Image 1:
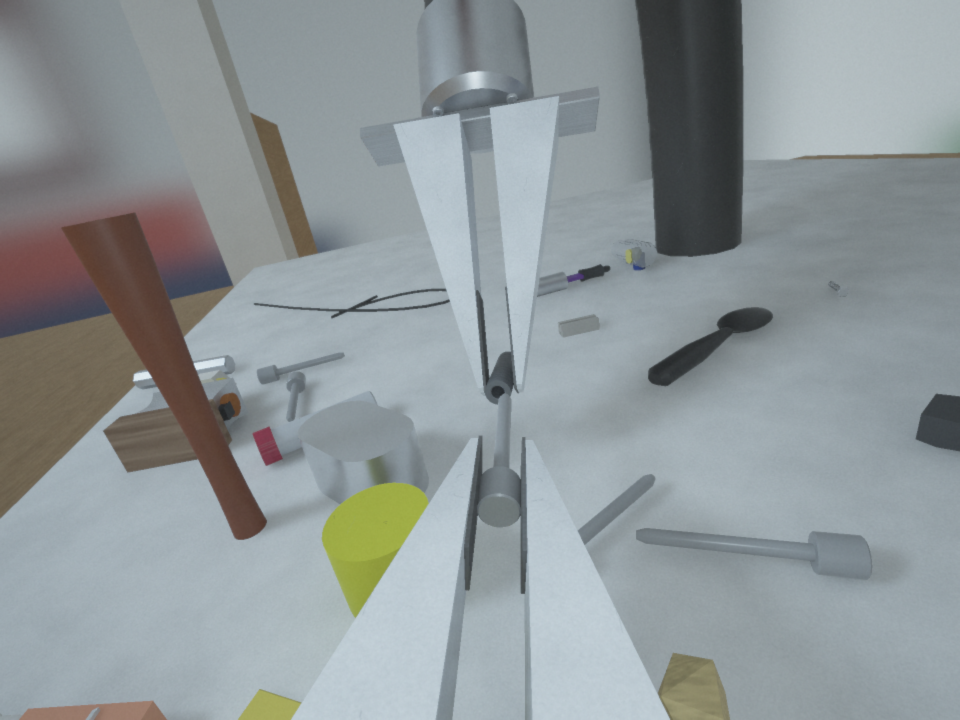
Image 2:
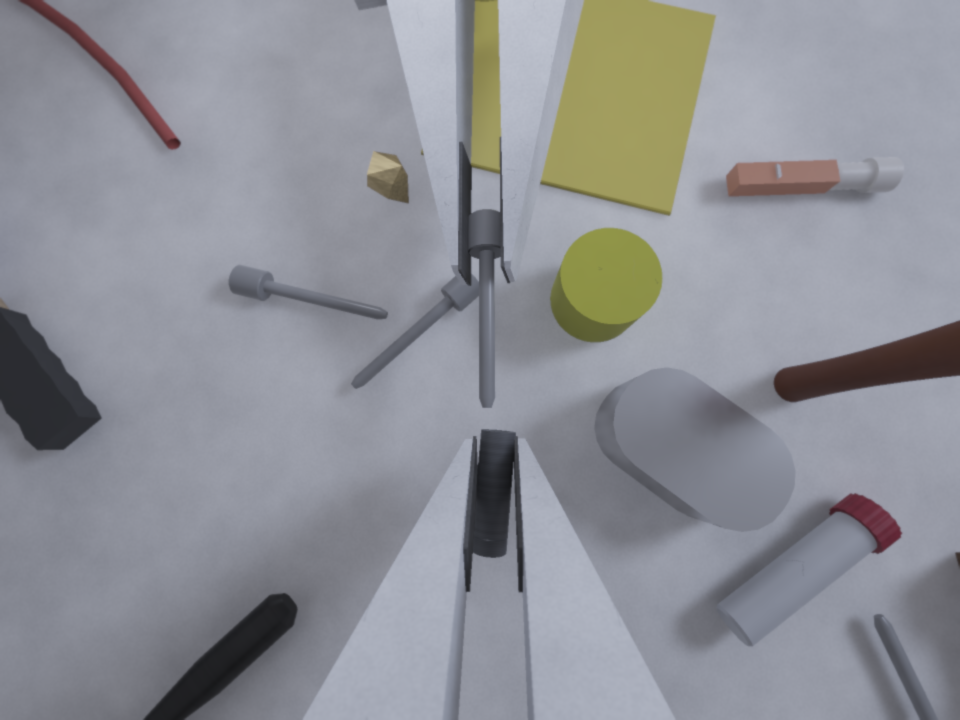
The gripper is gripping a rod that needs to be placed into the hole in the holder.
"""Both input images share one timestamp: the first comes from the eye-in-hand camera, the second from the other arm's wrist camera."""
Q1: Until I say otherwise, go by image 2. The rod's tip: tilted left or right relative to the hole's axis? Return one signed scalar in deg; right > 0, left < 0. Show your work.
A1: Tip at x=487, y=407
50 mm back along its center line: x=486, y=256
If it were straight, that would be at x=500, y=250
The difference has a component of 13.4 px left
At about 3.08 px/mm, that's 13.4 / 3.08 = 4.4 mm
Its back end leans asin(4.4 / 50) = 5° that way, so its tip points right
=> 5
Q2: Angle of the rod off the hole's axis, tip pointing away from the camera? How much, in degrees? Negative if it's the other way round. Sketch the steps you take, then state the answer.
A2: If it were straight, the rod would be seen about 89° from end-on
It's seen about 95° from end-on
Its back end leans 95 - 89 = 6° away from the camera, so its tip points towards the camera
=> -6
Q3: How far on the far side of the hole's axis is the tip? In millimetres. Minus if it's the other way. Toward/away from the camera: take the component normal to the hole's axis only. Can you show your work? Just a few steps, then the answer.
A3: Image 2: tip at x=487, y=407, hole at x=498, y=430
Image 1: tip at x=505, y=396, hole at x=497, y=392
Let g be the gap along the axis, d the offset away from image 2's camera, and s the offset to the right in image 2
s ≈ -4.2 mm
In image 2 it looks 6.8 mm out along the axis: 1.0 g + 0.06 d = 6.8
In image 1 it looks 0.5 mm out along the axis: 0.43 g + 0.81 d + 0.4 s = 0.5
Solving: g = 6.9 mm, d = -0.9 mm
=> -0.9
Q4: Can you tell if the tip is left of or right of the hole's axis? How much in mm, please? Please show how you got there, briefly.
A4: Tip at x=487, y=407, hole at x=498, y=430
Gap along the axis ≈ 6.9 mm
Pushed straight in, it lands at x=485, y=429
Its miss has a component of 13.4 px left
Scale that way ≈ 3.22 px/mm
Offset = 13.4 / 3.22 = 4.2 mm
=> Left, 4.2 mm
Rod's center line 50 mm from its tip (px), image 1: x=500, y=479
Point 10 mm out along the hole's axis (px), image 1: x=494, y=403
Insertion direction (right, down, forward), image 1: [0.18, -0.34, 0.92]
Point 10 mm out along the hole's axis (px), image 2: x=501, y=398
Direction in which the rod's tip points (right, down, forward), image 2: [0.00, 0.98, -0.19]
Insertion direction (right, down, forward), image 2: [-0.08, 0.99, -0.08]
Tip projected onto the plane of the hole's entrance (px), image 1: x=507, y=389
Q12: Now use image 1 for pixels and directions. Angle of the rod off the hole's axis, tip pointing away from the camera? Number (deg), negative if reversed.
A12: -4
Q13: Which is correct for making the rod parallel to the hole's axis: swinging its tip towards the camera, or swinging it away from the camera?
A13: Away
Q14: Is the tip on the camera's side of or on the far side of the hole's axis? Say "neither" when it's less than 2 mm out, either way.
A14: Camera's side
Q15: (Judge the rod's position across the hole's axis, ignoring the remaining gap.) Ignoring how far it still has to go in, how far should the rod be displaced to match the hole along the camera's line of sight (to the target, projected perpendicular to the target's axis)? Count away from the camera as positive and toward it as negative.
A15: +2.6 mm
